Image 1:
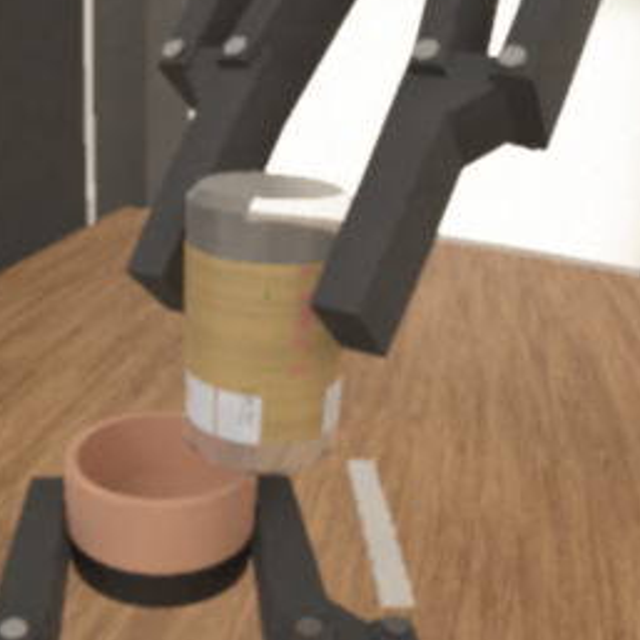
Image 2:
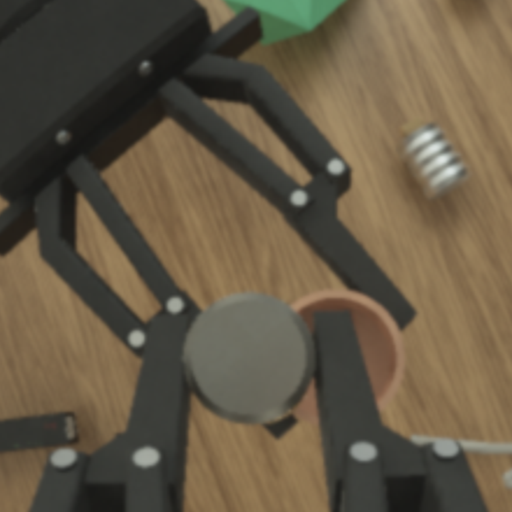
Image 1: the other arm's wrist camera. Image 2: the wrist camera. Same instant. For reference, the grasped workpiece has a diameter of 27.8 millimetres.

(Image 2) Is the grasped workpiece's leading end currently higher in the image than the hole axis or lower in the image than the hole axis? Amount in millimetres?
4.1 mm lower
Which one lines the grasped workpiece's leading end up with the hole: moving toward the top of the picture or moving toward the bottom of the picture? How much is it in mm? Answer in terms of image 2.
4.1 mm up
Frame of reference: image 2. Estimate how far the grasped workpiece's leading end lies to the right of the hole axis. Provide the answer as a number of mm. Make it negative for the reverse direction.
-20.9
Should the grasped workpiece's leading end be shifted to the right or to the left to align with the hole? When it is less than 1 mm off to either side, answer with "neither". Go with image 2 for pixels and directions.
right
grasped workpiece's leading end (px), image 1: (260, 441)
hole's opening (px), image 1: (160, 454)
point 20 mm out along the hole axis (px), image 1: (160, 361)
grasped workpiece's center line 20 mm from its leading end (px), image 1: (265, 341)
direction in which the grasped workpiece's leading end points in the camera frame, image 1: [0.00, 0.85, 0.52]
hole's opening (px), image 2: (335, 358)
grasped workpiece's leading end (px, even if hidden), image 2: (259, 371)
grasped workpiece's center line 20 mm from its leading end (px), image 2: (255, 366)
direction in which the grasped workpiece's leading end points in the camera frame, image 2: [0.05, 0.12, 0.99]
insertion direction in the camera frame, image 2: [0.05, 0.11, 0.99]
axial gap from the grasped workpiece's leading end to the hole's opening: 8.5 mm
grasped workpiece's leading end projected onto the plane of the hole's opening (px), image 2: (261, 373)
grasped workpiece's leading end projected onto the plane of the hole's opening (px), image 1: (257, 481)
